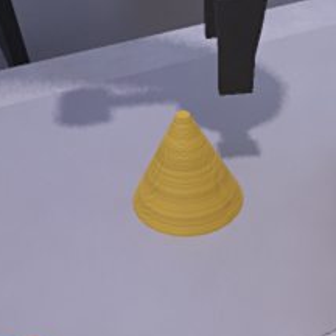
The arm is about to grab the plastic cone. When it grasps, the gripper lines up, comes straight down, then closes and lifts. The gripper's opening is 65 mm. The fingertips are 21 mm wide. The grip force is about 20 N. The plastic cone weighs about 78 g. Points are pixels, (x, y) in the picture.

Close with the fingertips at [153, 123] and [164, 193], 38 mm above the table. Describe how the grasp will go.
It slips out of the fingers as they lift.
